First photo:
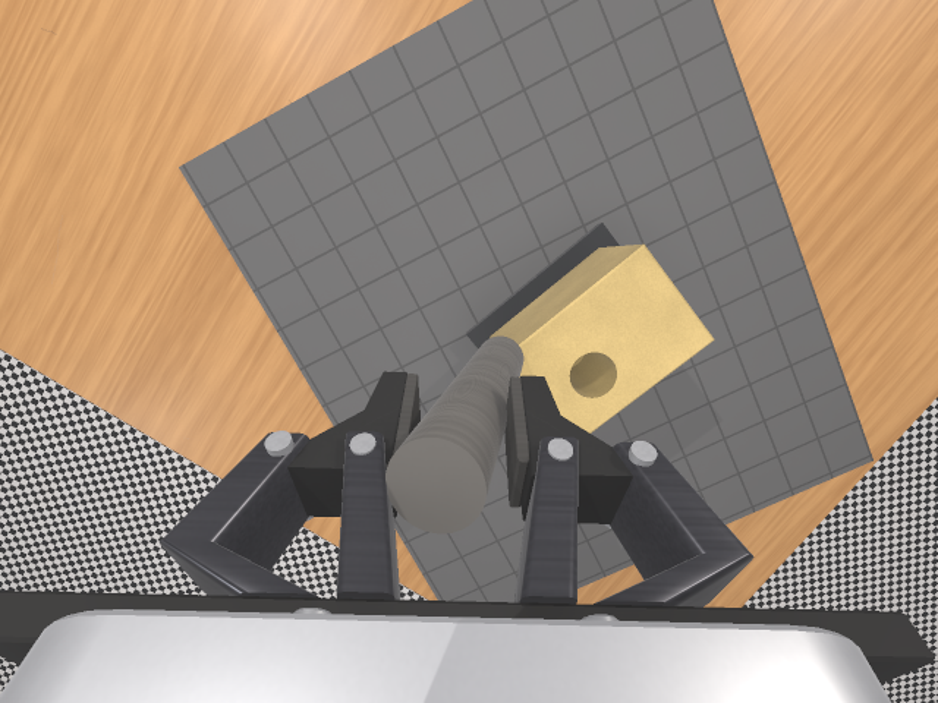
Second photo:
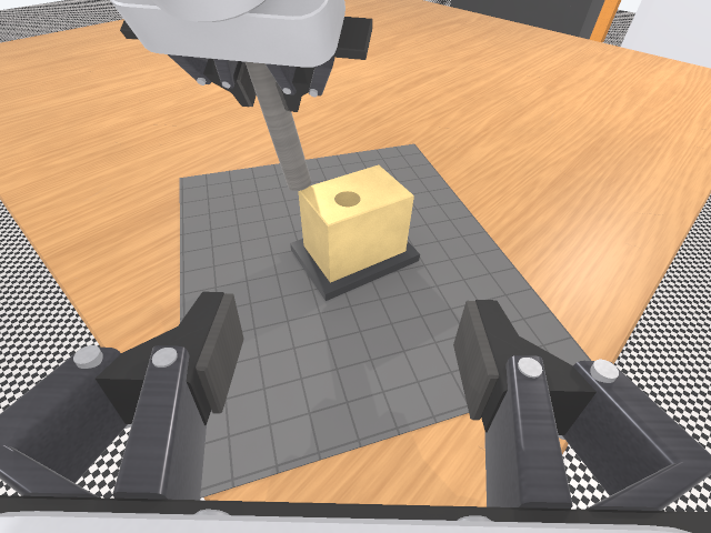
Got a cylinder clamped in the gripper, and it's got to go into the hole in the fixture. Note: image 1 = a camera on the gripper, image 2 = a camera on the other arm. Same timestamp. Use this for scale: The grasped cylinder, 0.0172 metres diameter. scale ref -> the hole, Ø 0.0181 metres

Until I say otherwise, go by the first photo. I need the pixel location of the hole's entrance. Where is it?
(593, 375)
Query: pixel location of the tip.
(500, 358)
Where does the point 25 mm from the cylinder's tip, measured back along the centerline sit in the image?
(491, 376)
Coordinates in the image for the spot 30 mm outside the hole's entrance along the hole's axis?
(620, 400)
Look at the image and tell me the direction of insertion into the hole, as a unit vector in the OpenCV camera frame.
[0.00, -0.19, 0.98]
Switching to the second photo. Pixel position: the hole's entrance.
(347, 198)
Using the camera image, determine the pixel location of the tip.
(299, 184)
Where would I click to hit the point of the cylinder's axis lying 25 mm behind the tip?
(289, 152)
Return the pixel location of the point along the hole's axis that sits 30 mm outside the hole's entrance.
(347, 160)
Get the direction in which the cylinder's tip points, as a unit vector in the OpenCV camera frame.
[0.17, 0.70, 0.69]
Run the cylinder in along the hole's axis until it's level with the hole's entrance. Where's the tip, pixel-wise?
(300, 187)
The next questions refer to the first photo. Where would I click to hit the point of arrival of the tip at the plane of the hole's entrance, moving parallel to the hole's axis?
(500, 357)
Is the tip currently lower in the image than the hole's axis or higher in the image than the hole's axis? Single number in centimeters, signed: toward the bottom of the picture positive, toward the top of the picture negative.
-0.7
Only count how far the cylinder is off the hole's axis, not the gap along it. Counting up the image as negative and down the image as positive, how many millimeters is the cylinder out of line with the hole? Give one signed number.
-7 mm
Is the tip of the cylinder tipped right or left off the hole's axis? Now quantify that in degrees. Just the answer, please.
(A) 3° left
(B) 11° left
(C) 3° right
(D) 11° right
D
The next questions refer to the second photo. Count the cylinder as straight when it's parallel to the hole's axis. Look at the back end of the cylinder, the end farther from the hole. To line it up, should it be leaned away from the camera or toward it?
Toward it
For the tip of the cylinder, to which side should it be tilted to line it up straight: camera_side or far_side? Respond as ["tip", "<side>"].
["tip", "far_side"]
